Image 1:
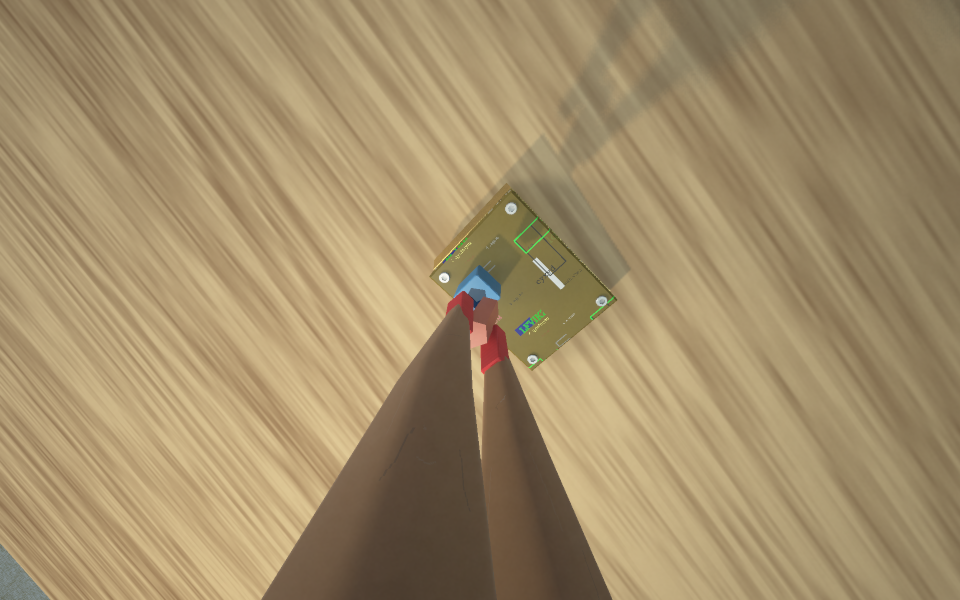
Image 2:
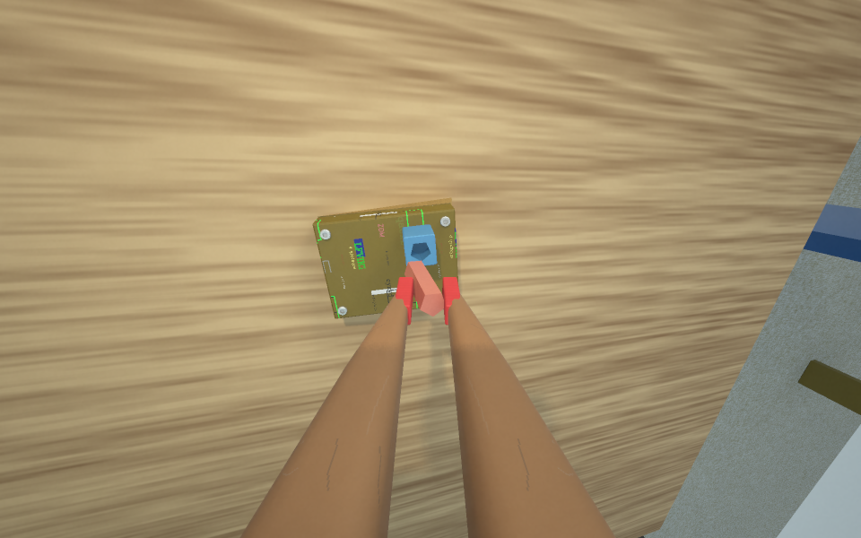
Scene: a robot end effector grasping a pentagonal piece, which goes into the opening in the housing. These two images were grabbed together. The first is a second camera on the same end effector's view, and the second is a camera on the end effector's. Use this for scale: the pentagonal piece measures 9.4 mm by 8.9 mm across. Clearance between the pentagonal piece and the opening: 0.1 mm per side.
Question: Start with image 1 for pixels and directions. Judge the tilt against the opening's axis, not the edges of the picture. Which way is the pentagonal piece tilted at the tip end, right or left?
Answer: Right
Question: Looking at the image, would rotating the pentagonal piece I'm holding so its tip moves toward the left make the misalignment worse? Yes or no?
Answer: No
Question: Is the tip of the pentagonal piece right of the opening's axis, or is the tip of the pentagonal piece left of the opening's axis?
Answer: Right
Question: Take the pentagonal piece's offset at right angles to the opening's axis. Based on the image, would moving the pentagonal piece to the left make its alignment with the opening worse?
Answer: No
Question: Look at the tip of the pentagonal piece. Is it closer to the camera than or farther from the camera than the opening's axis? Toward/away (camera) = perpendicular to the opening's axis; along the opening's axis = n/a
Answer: Closer
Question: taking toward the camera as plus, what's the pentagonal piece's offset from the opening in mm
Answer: +1.0 mm
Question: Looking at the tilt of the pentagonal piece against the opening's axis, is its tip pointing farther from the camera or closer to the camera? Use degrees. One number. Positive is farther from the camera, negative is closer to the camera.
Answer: 4
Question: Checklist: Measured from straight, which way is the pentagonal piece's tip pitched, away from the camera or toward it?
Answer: The tip is pitched 4° away from the camera.
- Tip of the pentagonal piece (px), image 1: (488, 307)
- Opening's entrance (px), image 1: (476, 298)
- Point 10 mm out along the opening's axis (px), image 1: (474, 306)
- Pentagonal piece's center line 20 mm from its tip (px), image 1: (480, 322)
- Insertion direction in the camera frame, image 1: [0.07, -0.34, 0.94]
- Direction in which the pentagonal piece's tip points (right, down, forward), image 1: [0.17, -0.25, 0.95]
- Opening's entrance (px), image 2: (420, 251)
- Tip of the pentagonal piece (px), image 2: (414, 269)
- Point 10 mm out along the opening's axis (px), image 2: (422, 259)
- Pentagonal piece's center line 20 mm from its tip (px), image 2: (425, 289)
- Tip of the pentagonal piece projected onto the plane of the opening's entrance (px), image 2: (413, 259)
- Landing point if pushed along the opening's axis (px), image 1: (489, 298)
